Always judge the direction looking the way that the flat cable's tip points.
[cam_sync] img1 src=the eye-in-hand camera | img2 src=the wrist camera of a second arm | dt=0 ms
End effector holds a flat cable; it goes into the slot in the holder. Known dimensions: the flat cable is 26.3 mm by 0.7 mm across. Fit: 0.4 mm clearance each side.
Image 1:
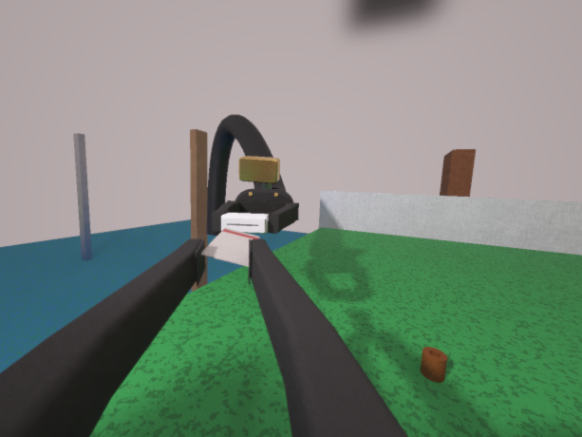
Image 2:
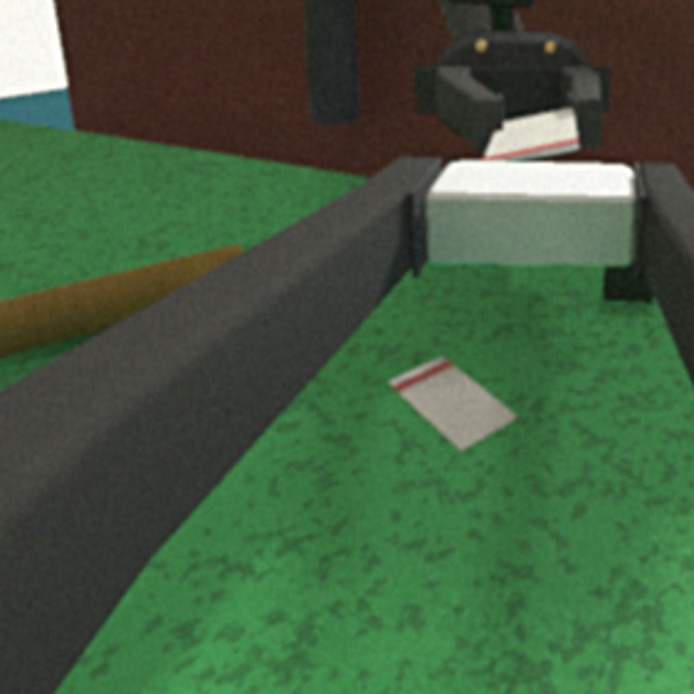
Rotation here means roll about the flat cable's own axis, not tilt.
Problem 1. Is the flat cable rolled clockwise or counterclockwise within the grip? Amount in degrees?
clockwise, 13°
